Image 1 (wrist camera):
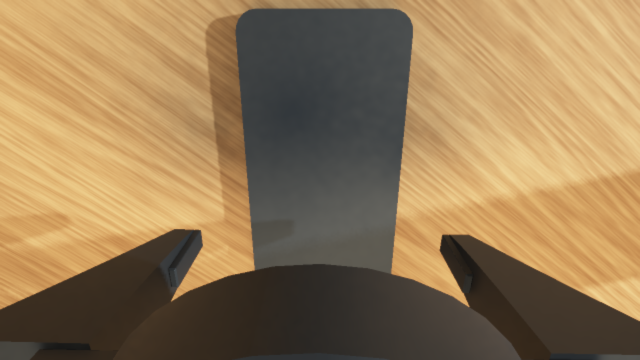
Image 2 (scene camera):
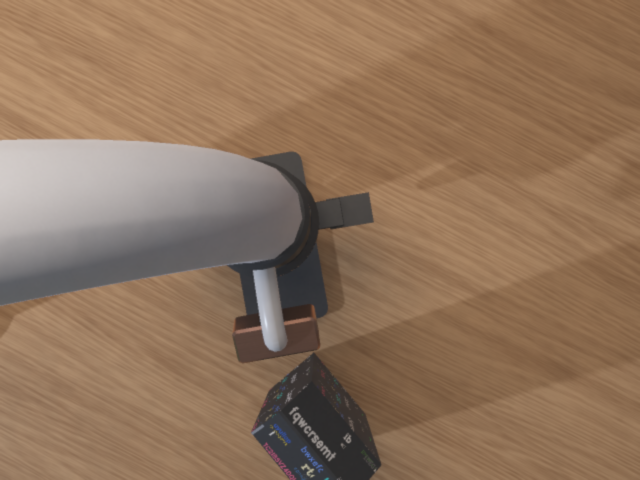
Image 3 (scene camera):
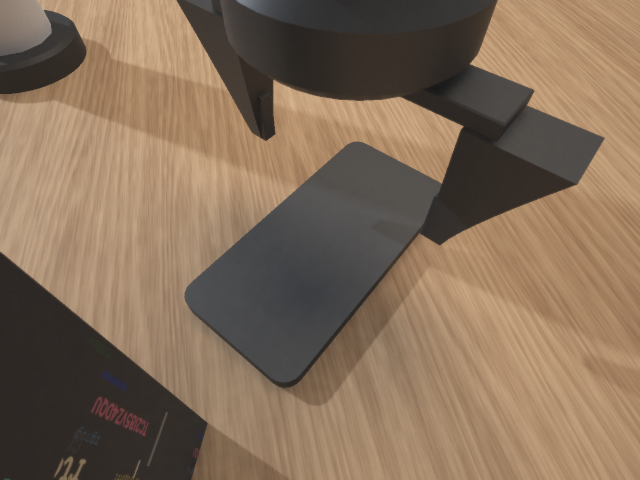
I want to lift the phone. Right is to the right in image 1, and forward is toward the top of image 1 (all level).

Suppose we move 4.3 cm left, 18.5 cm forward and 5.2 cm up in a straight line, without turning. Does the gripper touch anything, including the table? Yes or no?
Yes
